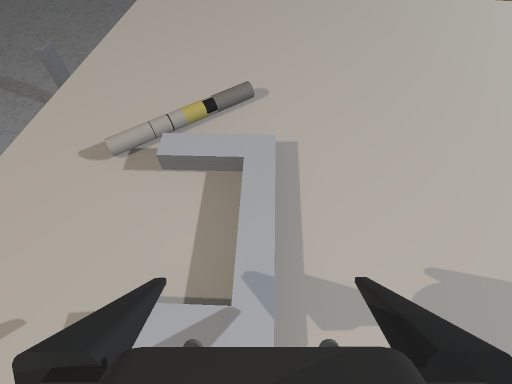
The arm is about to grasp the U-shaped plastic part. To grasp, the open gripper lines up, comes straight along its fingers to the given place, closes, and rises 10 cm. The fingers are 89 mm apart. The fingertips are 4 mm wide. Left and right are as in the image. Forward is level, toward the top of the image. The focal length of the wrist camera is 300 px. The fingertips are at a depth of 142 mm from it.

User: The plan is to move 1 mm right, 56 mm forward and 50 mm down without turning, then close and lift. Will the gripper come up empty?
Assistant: No.
